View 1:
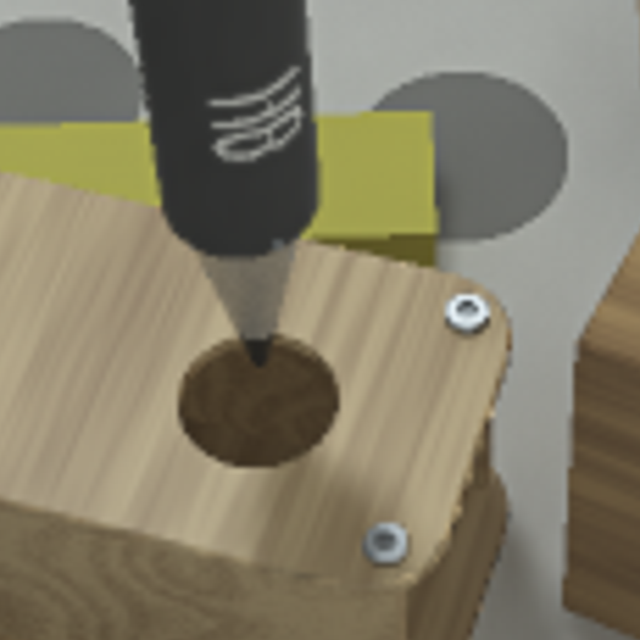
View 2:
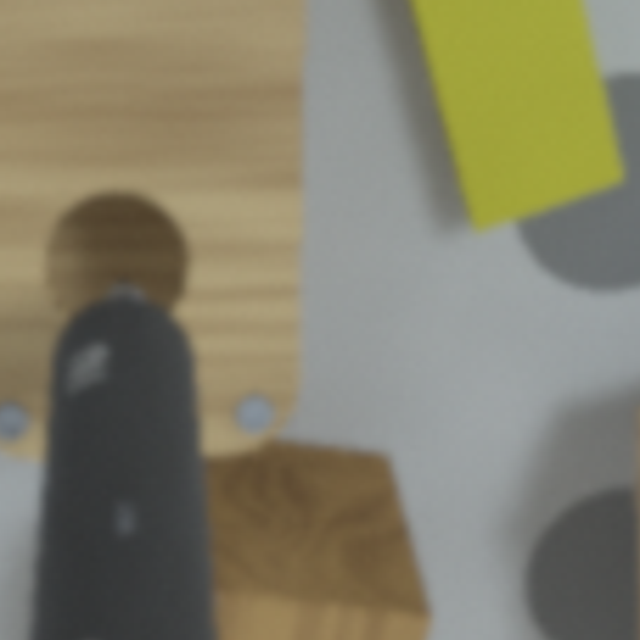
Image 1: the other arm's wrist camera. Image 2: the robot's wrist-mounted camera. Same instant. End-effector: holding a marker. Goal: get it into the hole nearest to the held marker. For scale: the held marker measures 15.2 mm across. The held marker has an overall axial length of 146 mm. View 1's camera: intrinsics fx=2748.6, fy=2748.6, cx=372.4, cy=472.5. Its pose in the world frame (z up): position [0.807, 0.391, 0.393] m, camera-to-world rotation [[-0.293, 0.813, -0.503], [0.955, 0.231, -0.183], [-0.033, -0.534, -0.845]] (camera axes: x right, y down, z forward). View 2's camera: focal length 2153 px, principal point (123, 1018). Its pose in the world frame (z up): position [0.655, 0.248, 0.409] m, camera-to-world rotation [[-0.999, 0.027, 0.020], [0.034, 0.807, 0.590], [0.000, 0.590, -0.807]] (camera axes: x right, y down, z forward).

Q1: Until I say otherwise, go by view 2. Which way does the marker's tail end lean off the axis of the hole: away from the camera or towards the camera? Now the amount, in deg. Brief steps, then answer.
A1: Leading end at (123, 286)
50 mm back along its center line: (123, 448)
If it were straight, that would be at (123, 448)
The difference has a component of 0.1 px away from the camera
At about 9.99 px/mm, that's 0.1 / 9.99 = 0.0 mm
Its tail end leans asin(0.0 / 50) = 0° that way
=> 0°
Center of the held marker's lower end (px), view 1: (260, 361)
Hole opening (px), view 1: (258, 399)
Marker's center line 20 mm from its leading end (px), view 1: (246, 243)
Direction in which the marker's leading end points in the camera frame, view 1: [0.03, 0.53, 0.84]
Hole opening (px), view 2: (116, 265)
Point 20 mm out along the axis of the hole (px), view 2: (116, 321)
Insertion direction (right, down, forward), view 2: [0.00, -0.59, 0.81]
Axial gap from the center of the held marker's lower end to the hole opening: 6.2 mm
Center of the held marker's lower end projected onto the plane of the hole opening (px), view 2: (123, 269)
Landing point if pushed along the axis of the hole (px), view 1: (264, 394)
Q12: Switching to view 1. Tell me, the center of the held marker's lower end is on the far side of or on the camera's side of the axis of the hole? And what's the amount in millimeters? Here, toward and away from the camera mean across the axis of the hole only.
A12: 0.5 mm to the far side
